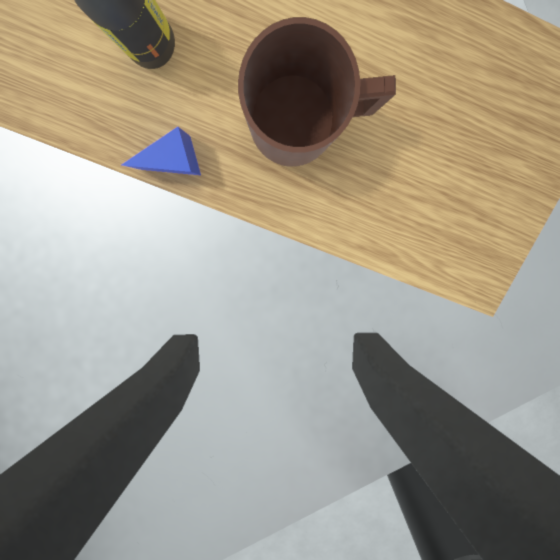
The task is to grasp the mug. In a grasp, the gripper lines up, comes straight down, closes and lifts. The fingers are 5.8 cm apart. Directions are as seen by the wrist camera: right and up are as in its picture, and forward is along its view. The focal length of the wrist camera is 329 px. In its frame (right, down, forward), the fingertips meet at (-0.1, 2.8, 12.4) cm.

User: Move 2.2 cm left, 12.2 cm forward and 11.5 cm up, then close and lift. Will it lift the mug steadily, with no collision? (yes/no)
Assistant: no
